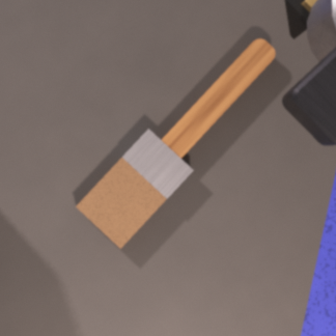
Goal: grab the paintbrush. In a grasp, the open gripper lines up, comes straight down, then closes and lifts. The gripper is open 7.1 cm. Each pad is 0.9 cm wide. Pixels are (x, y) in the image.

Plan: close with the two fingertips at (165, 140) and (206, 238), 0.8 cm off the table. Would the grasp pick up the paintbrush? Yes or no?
No
